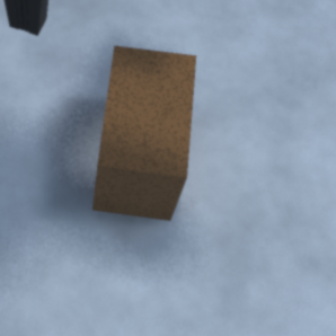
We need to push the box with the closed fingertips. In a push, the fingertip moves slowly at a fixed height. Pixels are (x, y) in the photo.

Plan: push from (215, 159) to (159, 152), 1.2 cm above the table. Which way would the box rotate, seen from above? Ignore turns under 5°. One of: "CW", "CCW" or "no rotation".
no rotation
